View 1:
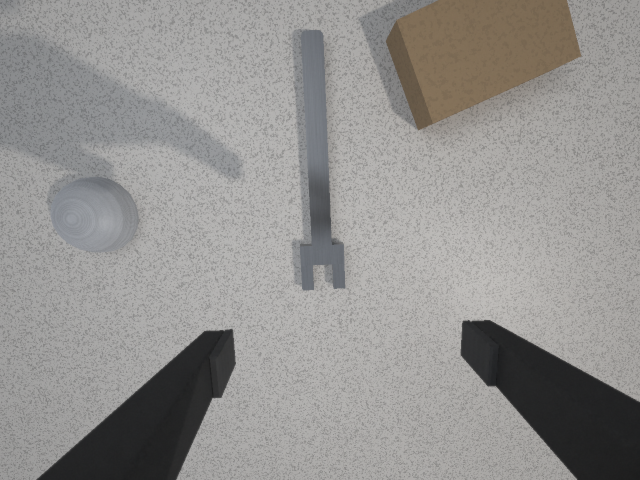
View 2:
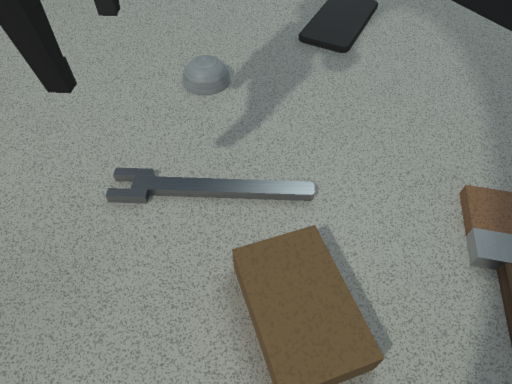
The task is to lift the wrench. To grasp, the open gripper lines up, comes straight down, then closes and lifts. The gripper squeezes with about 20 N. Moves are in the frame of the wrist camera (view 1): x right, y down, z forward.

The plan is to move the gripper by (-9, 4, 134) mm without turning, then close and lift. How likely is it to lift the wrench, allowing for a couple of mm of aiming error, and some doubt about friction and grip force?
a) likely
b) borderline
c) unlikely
b

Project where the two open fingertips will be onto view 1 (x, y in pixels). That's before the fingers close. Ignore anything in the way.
(272, 290) and (367, 287)

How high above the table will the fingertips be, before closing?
7 mm

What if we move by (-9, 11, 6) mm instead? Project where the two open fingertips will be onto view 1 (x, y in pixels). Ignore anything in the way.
(213, 372) and (425, 364)

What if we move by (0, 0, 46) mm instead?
(262, 312) and (416, 306)

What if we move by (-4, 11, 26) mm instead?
(243, 350) and (421, 343)

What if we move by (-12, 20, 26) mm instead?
(221, 373) and (400, 366)

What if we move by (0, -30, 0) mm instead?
(234, 249) and (460, 242)

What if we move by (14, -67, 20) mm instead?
(286, 152) and (473, 147)

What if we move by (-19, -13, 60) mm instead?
(230, 280) and (370, 276)
